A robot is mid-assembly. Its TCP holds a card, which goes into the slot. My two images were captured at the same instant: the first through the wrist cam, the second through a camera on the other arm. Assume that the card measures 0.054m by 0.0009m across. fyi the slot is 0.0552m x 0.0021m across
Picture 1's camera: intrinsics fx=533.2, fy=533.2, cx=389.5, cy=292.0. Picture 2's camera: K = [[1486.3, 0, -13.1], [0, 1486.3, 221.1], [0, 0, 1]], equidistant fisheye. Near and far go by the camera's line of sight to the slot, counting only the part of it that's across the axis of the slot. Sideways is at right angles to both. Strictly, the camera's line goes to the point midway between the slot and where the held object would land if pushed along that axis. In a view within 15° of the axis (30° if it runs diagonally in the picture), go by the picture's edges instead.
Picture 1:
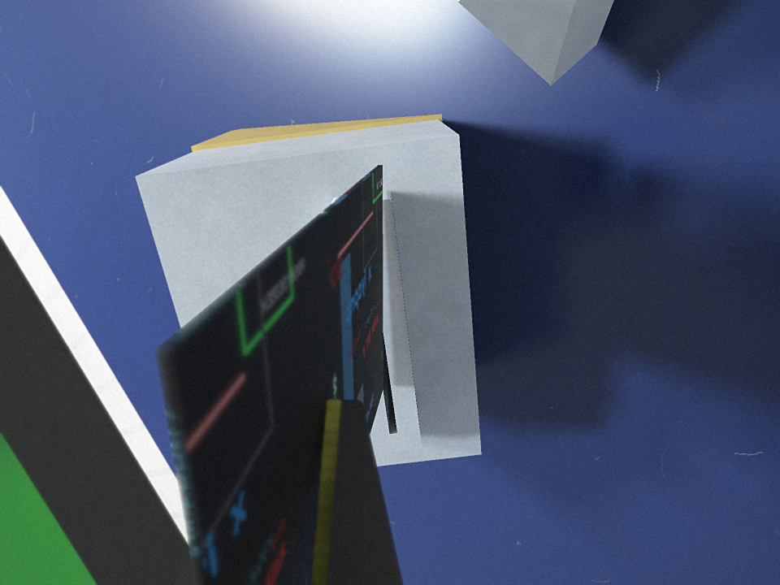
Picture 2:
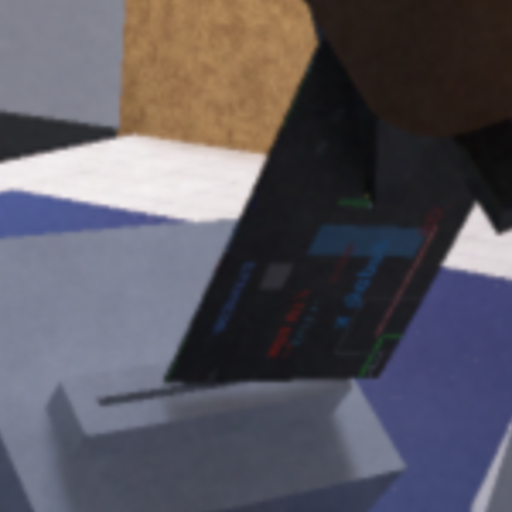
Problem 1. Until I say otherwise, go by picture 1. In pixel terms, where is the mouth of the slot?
(379, 339)

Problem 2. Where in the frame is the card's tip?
(381, 285)

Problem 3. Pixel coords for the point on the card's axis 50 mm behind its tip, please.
(326, 406)

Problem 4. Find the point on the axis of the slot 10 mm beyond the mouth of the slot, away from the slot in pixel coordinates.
(380, 360)

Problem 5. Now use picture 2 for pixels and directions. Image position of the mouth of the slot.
(214, 384)

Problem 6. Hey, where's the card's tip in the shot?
(275, 381)

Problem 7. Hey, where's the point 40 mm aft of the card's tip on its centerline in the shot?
(354, 229)

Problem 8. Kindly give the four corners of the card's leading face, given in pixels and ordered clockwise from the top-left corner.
(167, 382), (371, 376), (373, 379), (169, 385)

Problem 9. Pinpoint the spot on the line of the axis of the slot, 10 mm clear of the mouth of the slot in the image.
(234, 353)

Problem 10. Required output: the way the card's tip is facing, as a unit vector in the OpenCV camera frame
[-0.27, 0.78, 0.56]

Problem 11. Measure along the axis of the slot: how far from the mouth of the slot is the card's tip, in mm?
1 mm

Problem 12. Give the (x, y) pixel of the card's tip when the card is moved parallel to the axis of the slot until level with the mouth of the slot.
(273, 383)

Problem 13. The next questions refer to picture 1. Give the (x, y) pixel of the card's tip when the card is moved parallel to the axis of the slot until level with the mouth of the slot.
(381, 284)

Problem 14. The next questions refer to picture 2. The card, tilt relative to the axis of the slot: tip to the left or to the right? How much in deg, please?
right, 6°

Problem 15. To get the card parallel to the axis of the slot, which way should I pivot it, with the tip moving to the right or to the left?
left

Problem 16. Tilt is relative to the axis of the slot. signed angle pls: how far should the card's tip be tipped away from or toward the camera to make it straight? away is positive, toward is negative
+7°

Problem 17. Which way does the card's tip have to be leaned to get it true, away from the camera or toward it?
Away

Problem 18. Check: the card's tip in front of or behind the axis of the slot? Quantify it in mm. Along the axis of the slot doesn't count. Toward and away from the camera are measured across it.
behind, 10 mm

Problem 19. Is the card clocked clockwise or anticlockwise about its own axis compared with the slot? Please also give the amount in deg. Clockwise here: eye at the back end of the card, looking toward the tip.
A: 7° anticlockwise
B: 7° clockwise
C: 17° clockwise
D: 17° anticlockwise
B

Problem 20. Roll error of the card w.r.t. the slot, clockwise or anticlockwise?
clockwise

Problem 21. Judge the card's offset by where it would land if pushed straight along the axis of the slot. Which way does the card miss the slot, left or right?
right

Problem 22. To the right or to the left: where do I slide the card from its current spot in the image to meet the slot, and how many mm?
To the left, 10 mm
